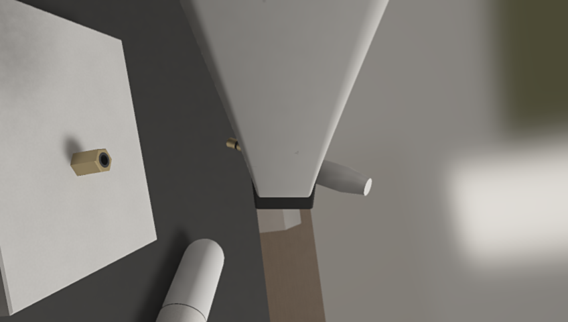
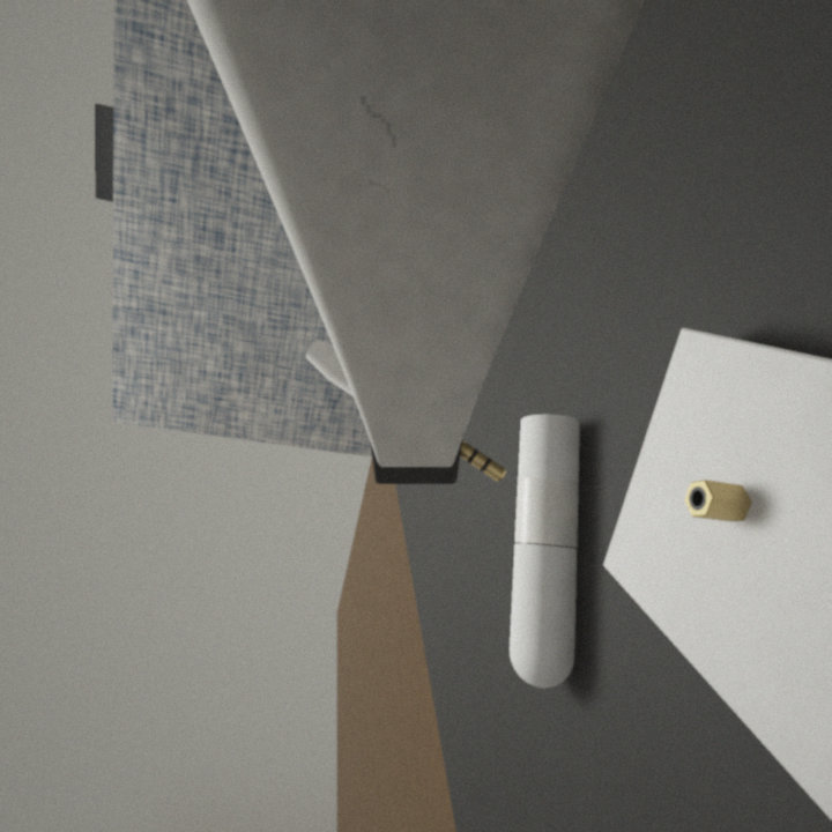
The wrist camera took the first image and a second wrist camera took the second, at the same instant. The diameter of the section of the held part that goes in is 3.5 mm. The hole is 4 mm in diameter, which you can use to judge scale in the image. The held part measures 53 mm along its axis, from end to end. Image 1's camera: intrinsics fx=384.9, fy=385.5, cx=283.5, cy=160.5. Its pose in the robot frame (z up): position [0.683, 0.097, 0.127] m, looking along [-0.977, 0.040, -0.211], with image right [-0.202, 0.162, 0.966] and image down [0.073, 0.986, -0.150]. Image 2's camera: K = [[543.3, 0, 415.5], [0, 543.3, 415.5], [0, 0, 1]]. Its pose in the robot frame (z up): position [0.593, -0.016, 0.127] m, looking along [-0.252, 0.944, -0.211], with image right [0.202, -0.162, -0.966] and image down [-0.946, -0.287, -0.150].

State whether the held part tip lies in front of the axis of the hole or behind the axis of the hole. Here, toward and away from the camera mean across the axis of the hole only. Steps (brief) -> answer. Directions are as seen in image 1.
Image 1: tip at [228, 141], hole at [104, 159]
Image 2: tip at [503, 476], hole at [697, 498]
Let g be the gap along the axis, d the offset away from image 1's camera, and s the offset downward in image 1
s ≈ 1.3 mm
In image 1 it looks 40.7 mm out along the axis: 0.8 g + 0.6 d = 40.7
In image 2 it looks 1.1 mm across the axis (down is positive): 0.95 d - 0.3 s = 1.1
Solving: g = 49.7 mm, d = 1.6 mm
Answer: behind
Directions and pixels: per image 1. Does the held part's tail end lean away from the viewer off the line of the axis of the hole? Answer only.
no
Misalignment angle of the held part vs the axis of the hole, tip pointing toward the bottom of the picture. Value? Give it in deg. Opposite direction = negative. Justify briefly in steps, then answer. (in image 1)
Tip at [228, 141]
50 mm back along its center line: [358, 183]
If it were straight, that would be at [371, 117]
The difference has a component of 58.9 px toward the bottom of the picture
At about 3.22 px/mm, that's 58.9 / 3.22 = 18.3 mm
Its tail end leans asin(18.3 / 50) = 21° that way, so its tip points toward the top of the picture
Answer: -21
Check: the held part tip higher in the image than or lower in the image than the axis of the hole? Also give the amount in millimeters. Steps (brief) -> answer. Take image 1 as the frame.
Tip at [228, 141], hole at [104, 159]
Gap along the axis ≈ 49.7 mm
Pushed straight in, it lands at [107, 162]
Its miss has a component of 3.4 px toward the bottom of the picture
Scale that way ≈ 2.64 px/mm
Offset = 3.4 / 2.64 = 1.3 mm
Answer: lower, 1.3 mm
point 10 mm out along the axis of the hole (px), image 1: [127, 155]
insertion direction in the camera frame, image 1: [-0.97, 0.15, 0.21]
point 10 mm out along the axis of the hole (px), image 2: [661, 493]
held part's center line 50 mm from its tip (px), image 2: [323, 355]
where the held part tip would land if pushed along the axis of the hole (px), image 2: [692, 502]
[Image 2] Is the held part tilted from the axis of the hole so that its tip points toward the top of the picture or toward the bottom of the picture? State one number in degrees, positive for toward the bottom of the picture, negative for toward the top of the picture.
26
